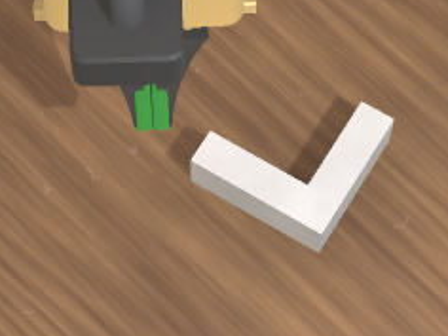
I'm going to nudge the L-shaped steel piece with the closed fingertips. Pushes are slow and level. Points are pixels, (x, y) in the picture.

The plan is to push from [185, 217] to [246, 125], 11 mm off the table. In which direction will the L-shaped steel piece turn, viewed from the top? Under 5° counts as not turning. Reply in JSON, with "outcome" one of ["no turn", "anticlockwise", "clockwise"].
{"outcome": "clockwise"}
